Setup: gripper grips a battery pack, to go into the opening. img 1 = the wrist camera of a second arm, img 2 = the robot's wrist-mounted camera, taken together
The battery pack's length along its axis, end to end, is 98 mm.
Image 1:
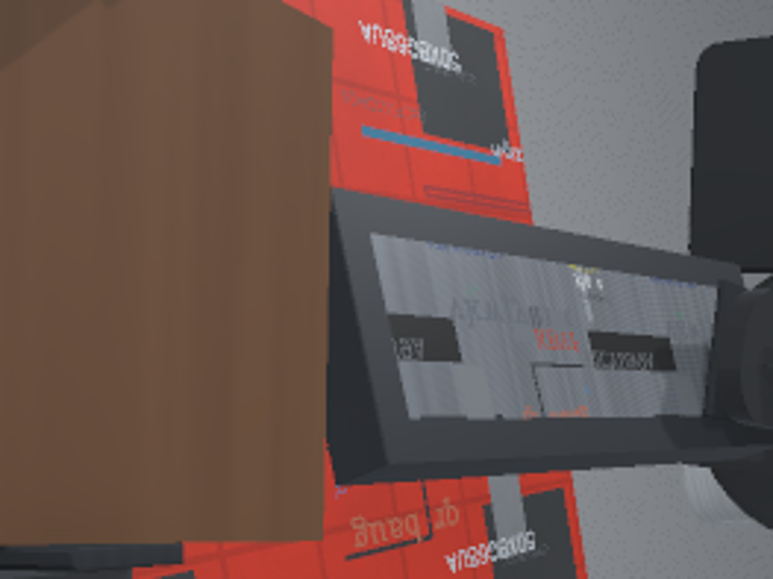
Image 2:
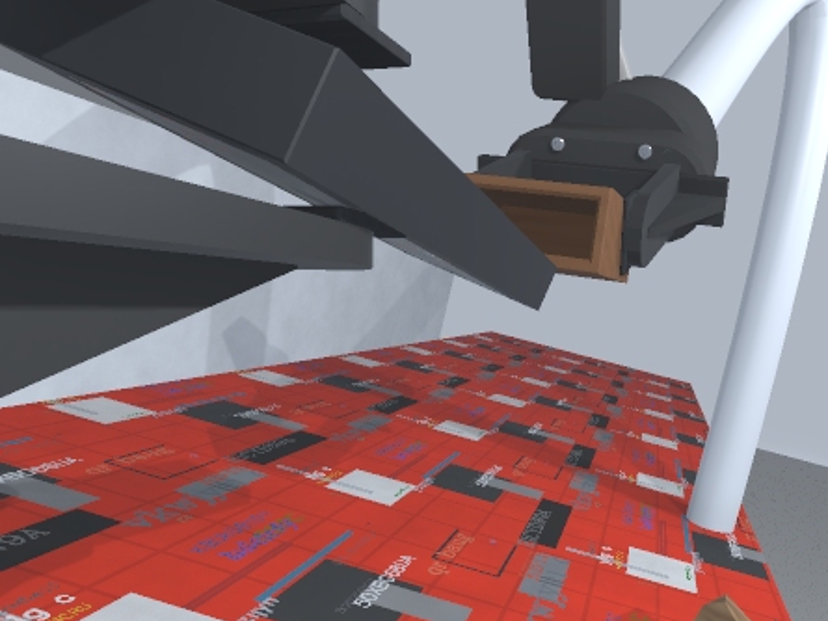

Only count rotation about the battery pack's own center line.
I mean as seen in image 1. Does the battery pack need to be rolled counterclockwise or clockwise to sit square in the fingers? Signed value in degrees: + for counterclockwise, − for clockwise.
-21
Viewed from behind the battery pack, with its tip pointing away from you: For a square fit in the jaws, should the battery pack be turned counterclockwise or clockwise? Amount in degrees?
counterclockwise, 21 deg
